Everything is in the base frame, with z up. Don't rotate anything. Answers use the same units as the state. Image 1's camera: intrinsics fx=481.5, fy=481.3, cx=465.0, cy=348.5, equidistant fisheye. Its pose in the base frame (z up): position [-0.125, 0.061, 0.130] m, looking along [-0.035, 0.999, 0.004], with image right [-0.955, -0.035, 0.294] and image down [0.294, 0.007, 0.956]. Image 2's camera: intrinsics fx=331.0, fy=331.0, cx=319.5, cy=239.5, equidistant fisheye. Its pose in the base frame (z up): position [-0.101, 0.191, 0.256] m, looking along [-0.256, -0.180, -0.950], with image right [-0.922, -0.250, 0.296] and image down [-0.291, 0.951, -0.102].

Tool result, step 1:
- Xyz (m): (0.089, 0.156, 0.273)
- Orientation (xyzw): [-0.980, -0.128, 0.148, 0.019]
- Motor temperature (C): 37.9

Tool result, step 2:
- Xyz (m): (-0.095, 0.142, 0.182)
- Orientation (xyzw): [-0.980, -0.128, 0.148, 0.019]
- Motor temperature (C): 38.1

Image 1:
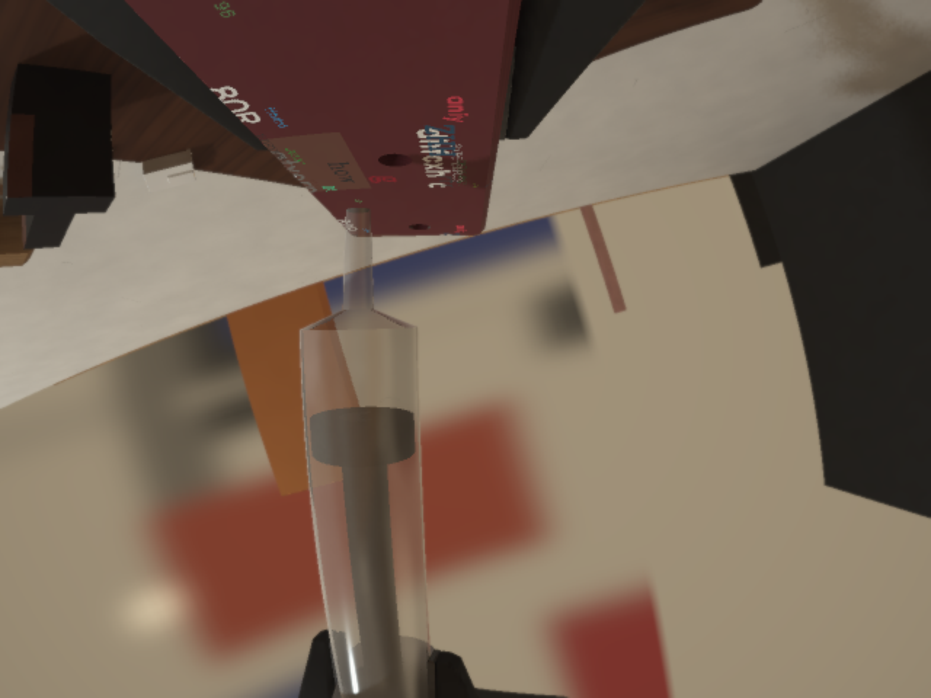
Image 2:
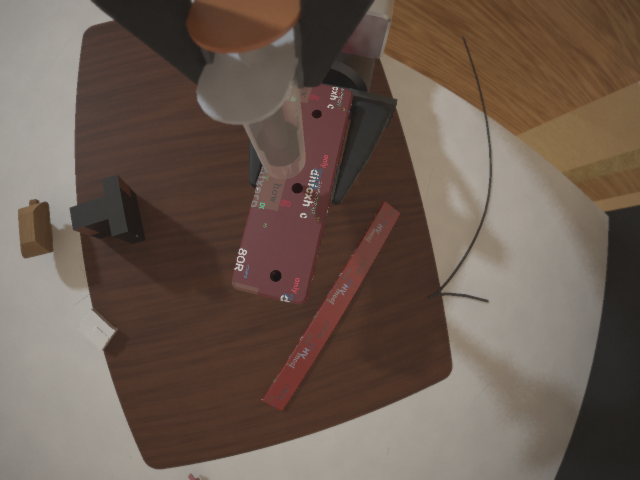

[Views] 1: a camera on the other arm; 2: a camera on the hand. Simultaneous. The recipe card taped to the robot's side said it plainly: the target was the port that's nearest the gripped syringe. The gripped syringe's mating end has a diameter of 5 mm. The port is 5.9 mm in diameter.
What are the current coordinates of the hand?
(-0.095, 0.142, 0.182)
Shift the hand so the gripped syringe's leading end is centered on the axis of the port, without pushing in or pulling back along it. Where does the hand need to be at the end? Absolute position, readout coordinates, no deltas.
(-0.100, 0.146, 0.184)
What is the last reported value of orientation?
[-0.980, -0.128, 0.148, 0.019]
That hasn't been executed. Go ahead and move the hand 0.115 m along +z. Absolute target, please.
(-0.095, 0.142, 0.297)
